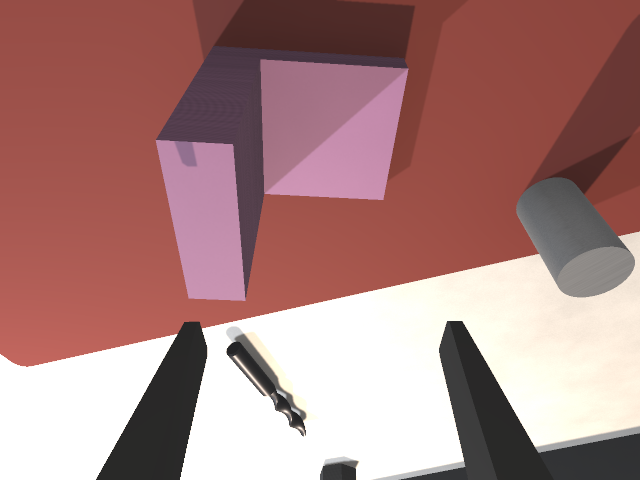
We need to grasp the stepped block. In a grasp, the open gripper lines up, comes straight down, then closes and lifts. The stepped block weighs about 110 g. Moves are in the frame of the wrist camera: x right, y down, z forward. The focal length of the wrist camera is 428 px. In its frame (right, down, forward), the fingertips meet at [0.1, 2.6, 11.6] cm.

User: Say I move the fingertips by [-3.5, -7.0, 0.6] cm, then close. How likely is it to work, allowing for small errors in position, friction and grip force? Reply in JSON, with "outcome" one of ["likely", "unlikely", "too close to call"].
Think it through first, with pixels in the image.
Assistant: Open fingertips: [86, 85] and [313, 83]
Their height above the table: 4.9 cm
Way in: clear.
The fingers overlap it by 2.6 cm from their tips.
Width at the pads: 1.8 cm
Once gripped, the pads press on it head-on.
Weight: about 110 g
Center of mass: [262, 154], 3.1 cm horizontally from the middle of where it's gripped
The pads can hold that.
Answer: {"outcome": "likely"}

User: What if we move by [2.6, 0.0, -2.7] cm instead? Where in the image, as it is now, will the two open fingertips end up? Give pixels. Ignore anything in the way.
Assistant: [293, 363] and [603, 362]

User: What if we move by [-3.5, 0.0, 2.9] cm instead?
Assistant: [125, 316] and [316, 315]

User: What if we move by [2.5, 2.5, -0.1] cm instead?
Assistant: [294, 428] and [537, 428]

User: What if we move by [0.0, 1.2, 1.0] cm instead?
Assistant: [213, 368] and [432, 367]

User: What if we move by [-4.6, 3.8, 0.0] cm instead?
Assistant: [36, 475] and [275, 475]

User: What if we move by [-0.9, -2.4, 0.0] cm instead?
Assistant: [169, 248] and [408, 247]

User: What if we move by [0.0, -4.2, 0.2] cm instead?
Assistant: [205, 183] and [440, 182]

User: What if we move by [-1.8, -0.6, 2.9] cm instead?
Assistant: [174, 298] and [366, 297]
